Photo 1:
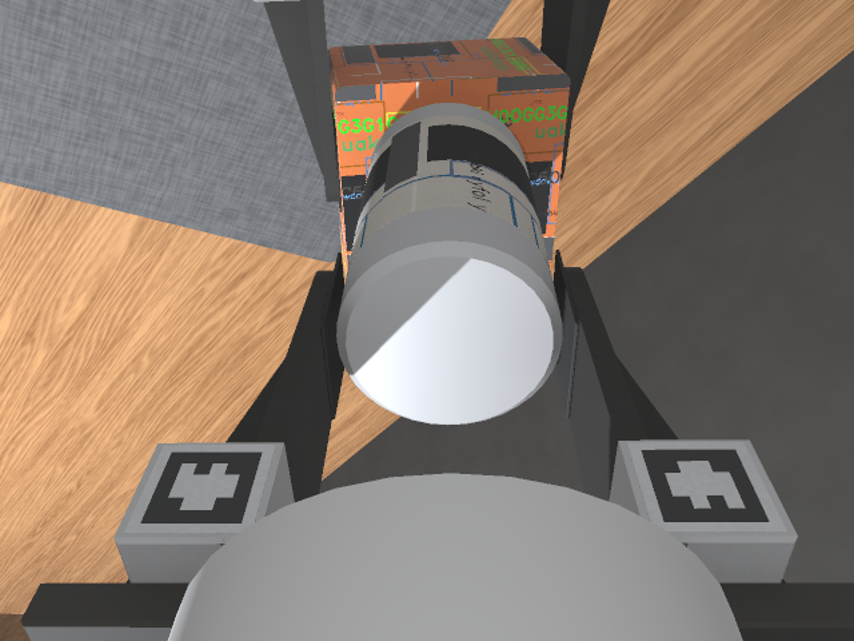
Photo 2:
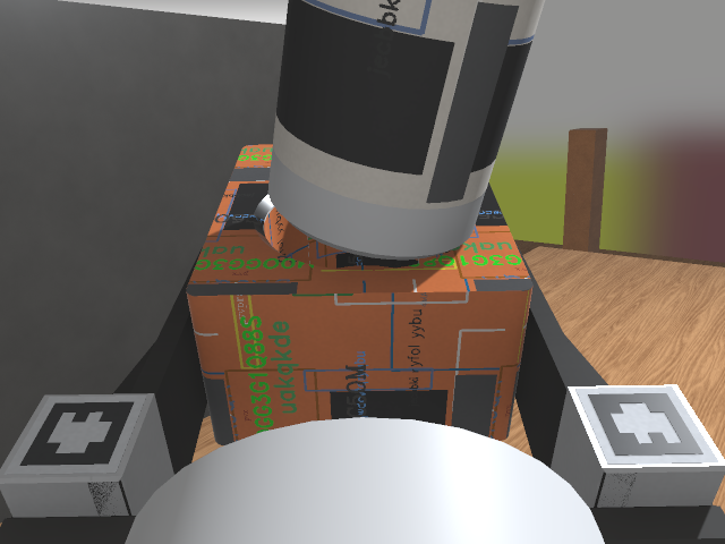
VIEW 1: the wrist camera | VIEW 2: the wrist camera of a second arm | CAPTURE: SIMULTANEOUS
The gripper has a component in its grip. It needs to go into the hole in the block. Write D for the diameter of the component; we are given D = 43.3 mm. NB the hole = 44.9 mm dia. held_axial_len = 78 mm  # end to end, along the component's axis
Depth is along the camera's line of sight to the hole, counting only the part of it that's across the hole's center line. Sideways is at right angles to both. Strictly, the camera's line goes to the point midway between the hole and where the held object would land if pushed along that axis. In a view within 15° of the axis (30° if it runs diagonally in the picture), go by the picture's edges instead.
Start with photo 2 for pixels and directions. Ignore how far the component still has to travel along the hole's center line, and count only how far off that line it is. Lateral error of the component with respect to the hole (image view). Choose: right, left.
Right
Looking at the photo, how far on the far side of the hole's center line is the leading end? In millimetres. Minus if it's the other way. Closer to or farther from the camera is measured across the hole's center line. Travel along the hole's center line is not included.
-6
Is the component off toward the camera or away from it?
toward
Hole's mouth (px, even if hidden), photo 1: (449,193)
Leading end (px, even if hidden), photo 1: (447,177)
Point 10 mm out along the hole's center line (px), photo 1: (456,208)
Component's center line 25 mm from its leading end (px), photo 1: (447,219)
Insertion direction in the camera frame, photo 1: [-0.17, -0.56, 0.81]
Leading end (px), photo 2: (370,209)
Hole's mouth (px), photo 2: (364,211)
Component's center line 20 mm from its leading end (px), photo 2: (389,117)
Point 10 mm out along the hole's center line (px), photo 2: (363,169)
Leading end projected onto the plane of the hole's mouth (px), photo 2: (370,225)
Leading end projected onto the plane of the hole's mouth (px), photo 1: (444,172)
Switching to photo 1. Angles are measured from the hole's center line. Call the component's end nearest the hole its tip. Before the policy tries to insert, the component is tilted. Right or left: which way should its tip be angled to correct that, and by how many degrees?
Left, 10 degrees
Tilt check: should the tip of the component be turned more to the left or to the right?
left
